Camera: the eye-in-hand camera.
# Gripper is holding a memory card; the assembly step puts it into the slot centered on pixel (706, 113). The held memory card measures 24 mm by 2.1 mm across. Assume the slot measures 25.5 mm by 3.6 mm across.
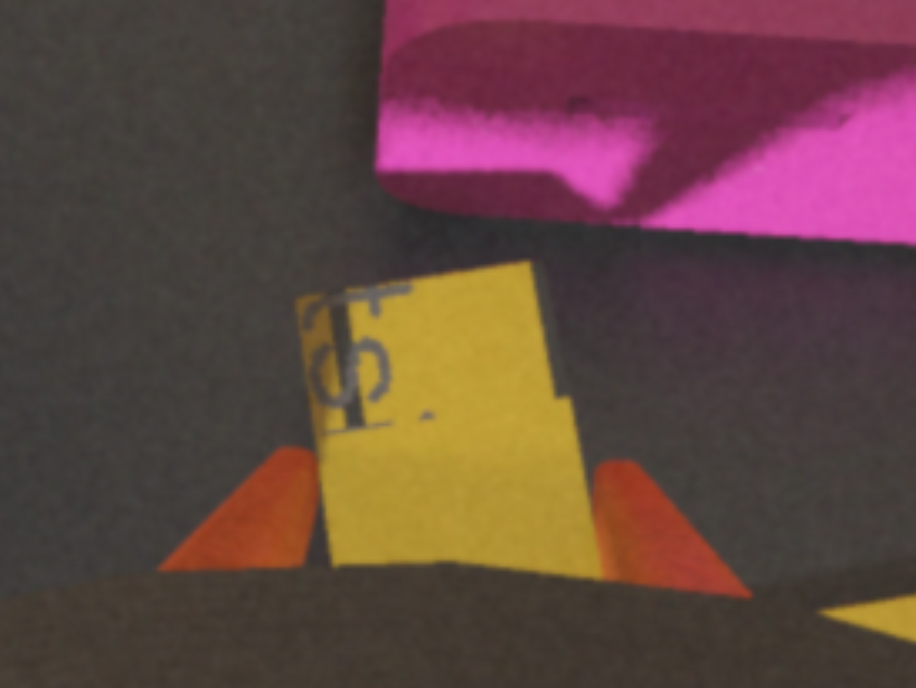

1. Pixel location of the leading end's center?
(419, 281)
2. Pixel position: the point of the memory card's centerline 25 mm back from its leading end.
(461, 536)
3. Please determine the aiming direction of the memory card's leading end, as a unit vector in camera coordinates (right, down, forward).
[-0.15, -0.96, 0.25]
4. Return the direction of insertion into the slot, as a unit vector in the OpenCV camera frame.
[0.05, -0.97, 0.24]
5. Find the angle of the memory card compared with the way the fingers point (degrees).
58°
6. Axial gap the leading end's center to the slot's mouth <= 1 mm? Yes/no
No
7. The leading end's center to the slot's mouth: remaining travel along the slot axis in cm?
1.38 cm
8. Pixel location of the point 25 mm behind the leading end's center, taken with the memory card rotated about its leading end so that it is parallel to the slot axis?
(406, 540)
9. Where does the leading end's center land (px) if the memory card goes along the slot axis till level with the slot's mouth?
(426, 148)
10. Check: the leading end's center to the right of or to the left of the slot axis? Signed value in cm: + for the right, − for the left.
-2.63
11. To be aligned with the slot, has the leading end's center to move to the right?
Yes
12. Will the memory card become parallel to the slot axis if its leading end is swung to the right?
Yes
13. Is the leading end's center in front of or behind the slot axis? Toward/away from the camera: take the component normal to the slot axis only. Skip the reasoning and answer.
Behind
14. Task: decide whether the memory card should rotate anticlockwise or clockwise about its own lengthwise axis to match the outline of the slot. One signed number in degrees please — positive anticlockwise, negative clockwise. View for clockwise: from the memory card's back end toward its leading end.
-5
